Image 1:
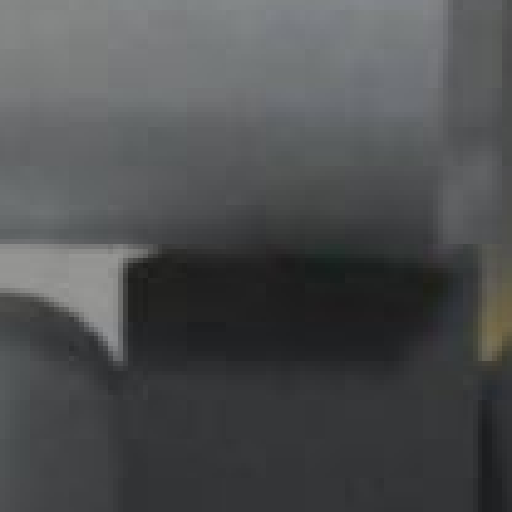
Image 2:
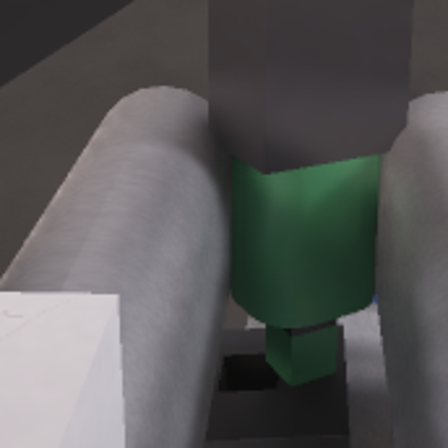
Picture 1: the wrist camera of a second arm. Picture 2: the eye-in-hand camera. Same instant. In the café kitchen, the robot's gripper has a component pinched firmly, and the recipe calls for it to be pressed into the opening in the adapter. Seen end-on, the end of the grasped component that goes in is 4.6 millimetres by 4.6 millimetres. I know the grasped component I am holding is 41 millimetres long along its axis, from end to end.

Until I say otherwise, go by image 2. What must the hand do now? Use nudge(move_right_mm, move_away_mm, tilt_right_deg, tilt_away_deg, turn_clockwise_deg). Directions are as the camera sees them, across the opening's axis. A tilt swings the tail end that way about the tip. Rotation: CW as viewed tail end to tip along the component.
nudge(-4.5, 0.7, -5, -4, 31)
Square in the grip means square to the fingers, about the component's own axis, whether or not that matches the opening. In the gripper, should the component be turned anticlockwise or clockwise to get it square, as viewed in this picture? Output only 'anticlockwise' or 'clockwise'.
clockwise
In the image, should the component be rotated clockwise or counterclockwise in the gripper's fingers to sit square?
clockwise
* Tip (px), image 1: (324, 251)
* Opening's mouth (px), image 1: (337, 253)
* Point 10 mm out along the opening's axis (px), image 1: (342, 43)
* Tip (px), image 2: (300, 367)
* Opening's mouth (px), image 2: (249, 371)
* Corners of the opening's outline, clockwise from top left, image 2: (223, 355), (279, 352), (277, 389), (217, 392)
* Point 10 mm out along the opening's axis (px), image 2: (240, 272)
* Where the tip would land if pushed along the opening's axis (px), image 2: (300, 371)
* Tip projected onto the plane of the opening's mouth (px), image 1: (324, 259)
